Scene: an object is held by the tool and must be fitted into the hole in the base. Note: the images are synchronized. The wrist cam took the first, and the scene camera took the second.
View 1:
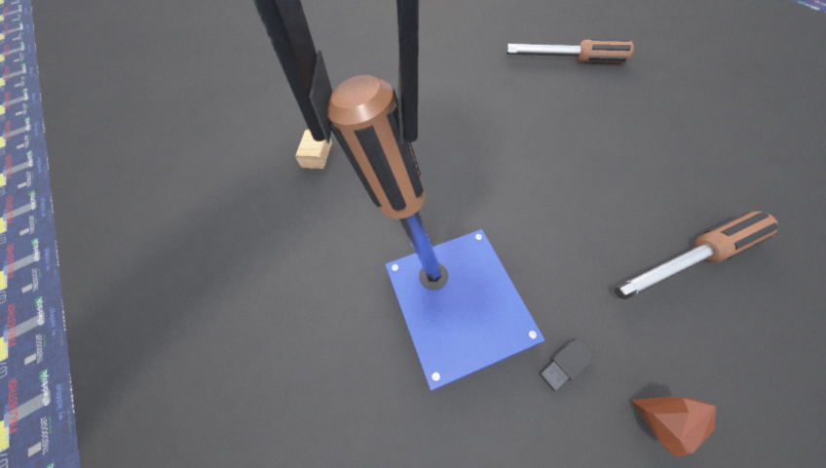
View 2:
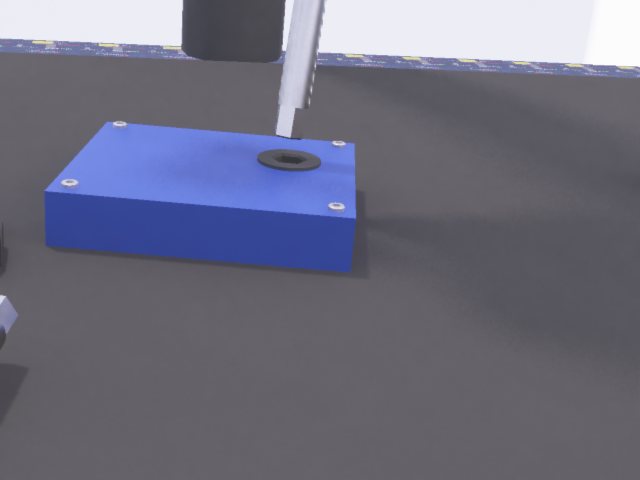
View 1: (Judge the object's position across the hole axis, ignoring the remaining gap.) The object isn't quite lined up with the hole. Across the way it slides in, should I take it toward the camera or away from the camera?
away
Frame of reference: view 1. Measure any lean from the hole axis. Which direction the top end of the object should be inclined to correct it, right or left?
It should be inclined to the right.
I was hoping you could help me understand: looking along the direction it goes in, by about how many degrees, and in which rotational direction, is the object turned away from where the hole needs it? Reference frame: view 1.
20° clockwise
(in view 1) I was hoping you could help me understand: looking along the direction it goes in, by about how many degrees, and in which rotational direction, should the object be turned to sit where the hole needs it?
20° counterclockwise
